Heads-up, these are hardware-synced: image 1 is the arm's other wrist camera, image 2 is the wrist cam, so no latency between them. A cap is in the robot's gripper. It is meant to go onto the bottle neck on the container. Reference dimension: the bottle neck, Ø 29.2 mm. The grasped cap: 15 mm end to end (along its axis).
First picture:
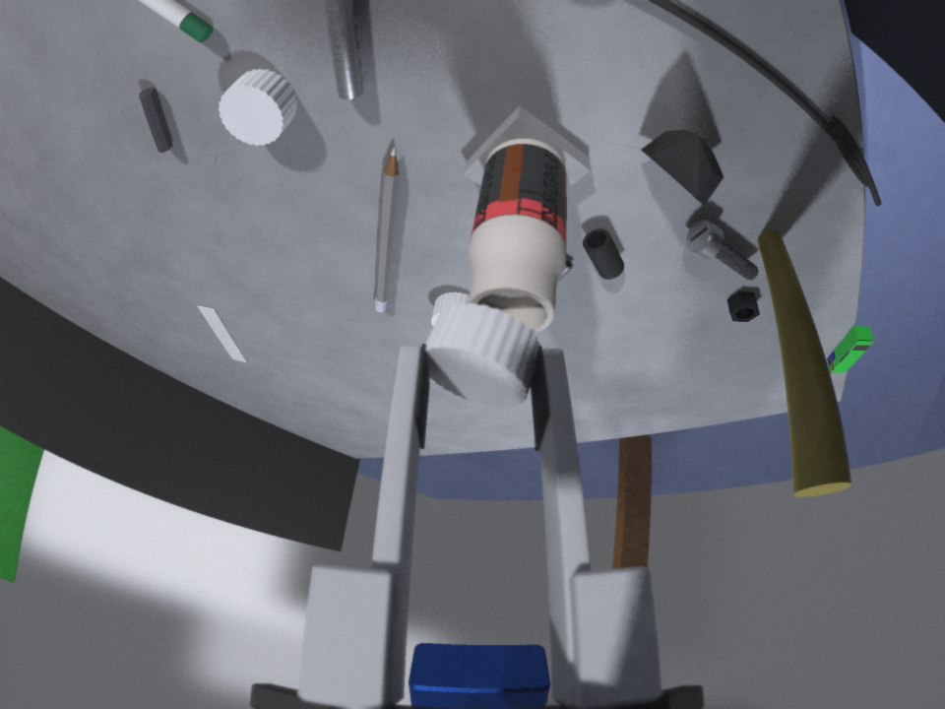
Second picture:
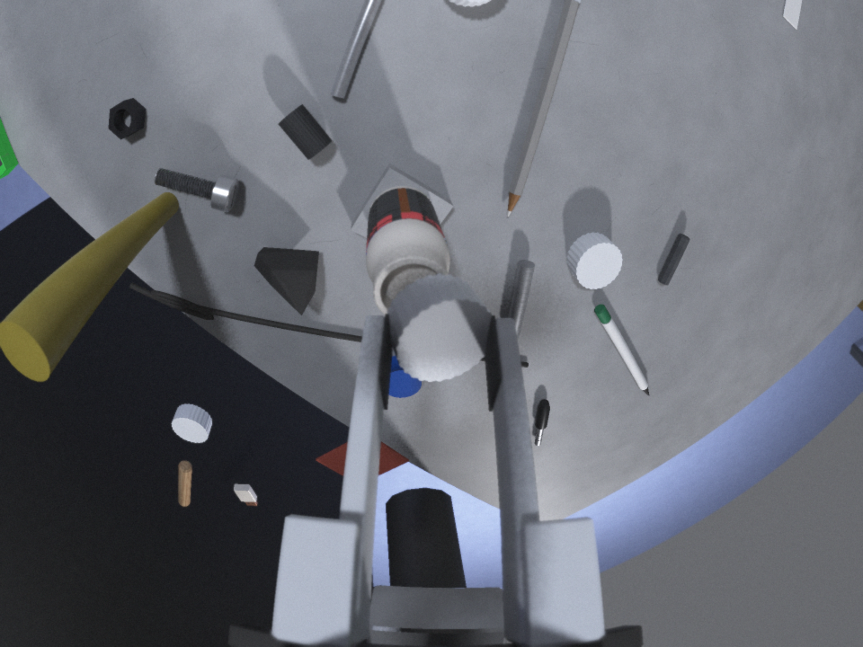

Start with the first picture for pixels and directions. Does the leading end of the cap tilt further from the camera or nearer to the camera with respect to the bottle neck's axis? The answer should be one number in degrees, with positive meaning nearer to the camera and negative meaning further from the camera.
-1
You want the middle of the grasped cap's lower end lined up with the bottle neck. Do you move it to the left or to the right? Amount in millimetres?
Right, 6 mm
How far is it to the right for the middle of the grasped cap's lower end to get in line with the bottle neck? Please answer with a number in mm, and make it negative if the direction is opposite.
6
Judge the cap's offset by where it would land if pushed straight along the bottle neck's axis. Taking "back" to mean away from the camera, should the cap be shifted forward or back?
back
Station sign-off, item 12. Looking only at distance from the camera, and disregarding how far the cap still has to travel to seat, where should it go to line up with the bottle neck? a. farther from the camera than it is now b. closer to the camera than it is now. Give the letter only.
a
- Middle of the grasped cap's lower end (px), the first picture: (488, 337)
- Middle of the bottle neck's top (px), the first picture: (510, 313)
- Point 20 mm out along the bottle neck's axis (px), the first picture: (504, 367)
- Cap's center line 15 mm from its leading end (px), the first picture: (472, 378)
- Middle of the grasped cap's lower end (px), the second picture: (432, 316)
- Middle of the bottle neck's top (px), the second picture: (412, 292)
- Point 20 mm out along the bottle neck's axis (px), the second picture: (417, 324)
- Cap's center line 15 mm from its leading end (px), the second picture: (447, 342)
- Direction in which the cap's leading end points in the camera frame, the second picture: [-0.31, -0.58, 0.75]
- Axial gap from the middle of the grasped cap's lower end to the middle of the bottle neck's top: 12 mm
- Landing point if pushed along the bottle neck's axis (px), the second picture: (428, 297)
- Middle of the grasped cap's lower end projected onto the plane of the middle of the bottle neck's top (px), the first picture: (492, 306)
